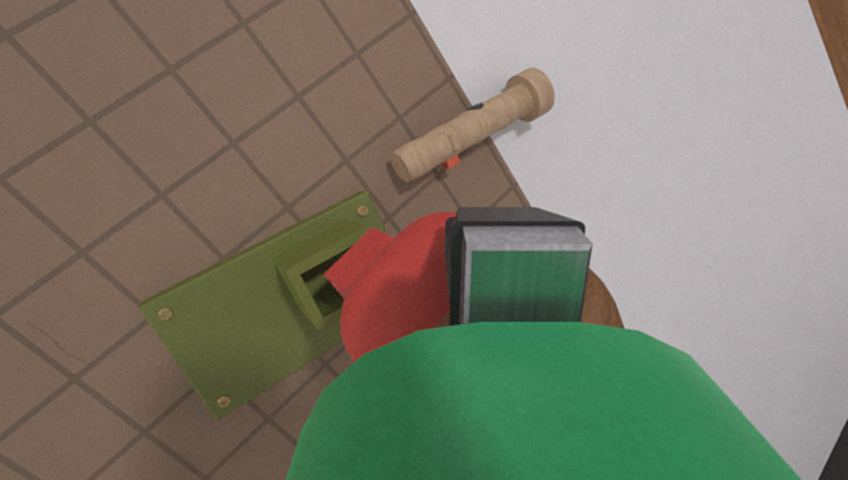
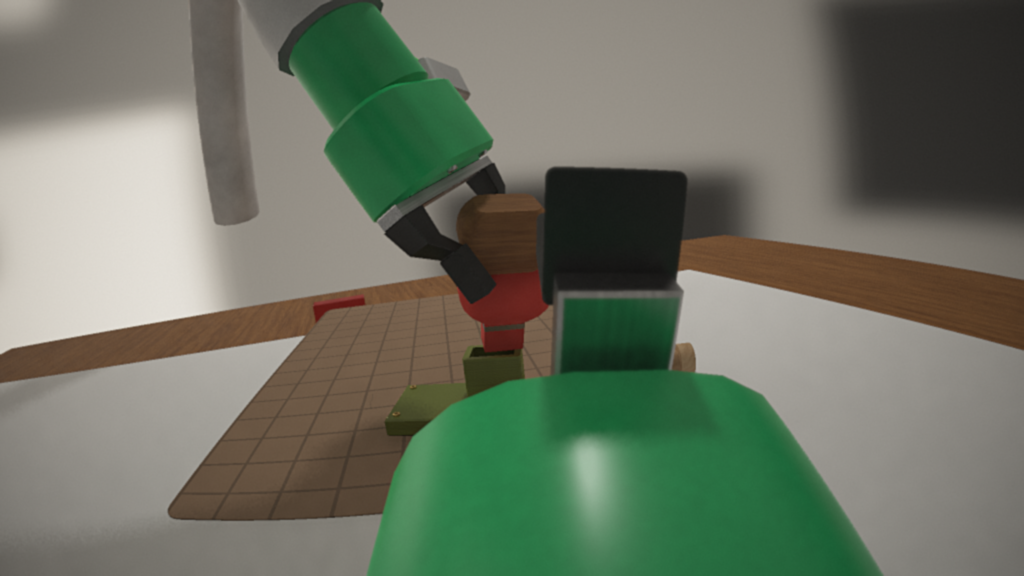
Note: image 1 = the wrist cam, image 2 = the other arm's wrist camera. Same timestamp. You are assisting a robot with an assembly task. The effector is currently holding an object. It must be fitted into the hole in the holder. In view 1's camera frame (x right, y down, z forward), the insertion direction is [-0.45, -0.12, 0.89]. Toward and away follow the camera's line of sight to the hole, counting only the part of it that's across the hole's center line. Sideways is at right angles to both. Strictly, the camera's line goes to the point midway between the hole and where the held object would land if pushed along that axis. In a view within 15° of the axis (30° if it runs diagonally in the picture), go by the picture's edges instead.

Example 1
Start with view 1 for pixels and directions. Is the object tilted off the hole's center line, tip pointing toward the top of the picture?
yes

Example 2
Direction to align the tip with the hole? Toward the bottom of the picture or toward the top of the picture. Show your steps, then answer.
Tip at (357, 263), hole at (345, 277)
Gap along the axis ≈ 2.8 mm
Pushed straight in, it lands at (355, 261)
Its miss has a component of 18.2 px toward the top of the picture
Scale that way ≈ 3.17 px/mm
Offset = 18.2 / 3.17 = 5.7 mm
Answer: down

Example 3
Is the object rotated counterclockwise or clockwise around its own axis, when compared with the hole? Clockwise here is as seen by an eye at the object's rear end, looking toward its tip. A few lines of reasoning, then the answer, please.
Across its tip, its midline runs from (335, 286) to (379, 241)
Matched to the hole, that would run from (331, 280) to (382, 247)
So it's rolled about 15° counterclockwise
Answer: counterclockwise

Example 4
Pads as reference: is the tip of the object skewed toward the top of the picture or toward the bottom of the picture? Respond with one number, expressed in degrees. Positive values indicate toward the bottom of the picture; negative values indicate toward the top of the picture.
-1

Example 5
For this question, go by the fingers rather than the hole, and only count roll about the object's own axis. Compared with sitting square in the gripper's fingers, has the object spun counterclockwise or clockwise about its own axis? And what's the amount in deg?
counterclockwise, 31°

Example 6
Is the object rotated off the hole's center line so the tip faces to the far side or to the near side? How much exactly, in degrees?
near side, 19°

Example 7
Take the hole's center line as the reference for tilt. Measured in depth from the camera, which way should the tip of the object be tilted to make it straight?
Away from the camera
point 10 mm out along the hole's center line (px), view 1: (355, 283)
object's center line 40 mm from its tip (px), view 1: (444, 317)
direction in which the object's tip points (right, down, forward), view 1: [-0.65, -0.31, 0.69]
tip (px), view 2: (501, 343)
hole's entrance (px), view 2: (492, 350)
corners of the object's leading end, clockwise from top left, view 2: (481, 338), (517, 335), (522, 348), (485, 352)
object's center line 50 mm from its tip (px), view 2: (504, 261)
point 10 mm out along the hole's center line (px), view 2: (490, 333)
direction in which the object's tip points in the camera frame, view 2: [-0.03, 0.87, 0.49]
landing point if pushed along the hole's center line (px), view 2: (502, 348)

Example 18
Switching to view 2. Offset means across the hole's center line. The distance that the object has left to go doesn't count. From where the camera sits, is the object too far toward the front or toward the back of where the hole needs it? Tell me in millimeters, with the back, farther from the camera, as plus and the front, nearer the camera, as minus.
+2.3 mm

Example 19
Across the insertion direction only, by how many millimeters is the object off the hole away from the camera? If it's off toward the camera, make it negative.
+2.3 mm
